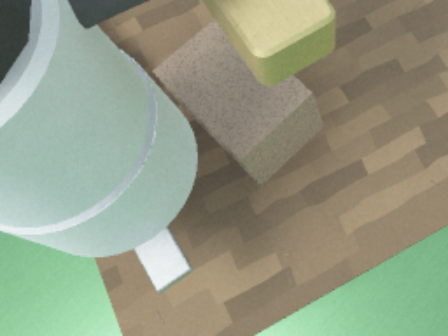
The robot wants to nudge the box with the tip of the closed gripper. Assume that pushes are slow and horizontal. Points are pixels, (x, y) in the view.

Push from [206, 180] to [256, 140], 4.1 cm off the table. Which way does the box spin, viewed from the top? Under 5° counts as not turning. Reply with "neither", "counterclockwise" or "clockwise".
counterclockwise
